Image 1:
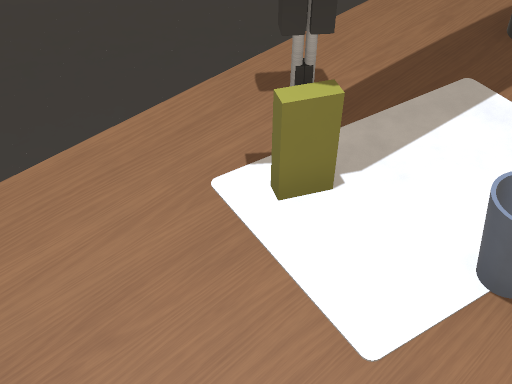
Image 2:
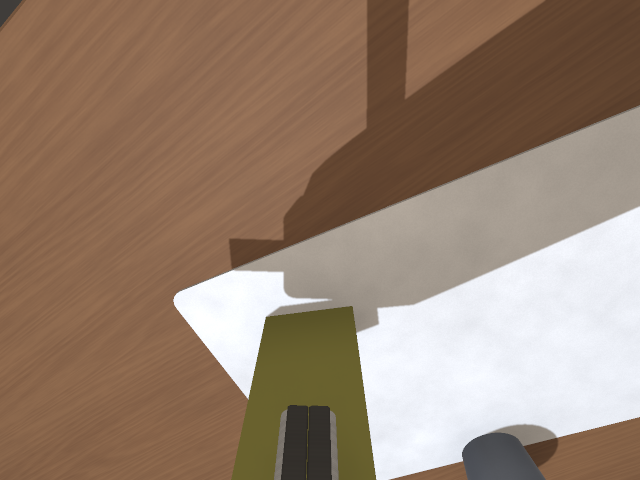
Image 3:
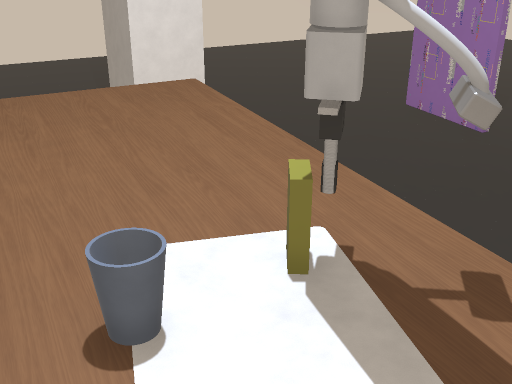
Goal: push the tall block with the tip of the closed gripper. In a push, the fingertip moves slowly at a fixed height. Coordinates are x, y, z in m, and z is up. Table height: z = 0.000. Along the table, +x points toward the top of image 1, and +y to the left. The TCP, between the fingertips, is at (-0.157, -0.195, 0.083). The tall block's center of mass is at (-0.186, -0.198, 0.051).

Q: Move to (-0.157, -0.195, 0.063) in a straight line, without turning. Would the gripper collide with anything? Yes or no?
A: No
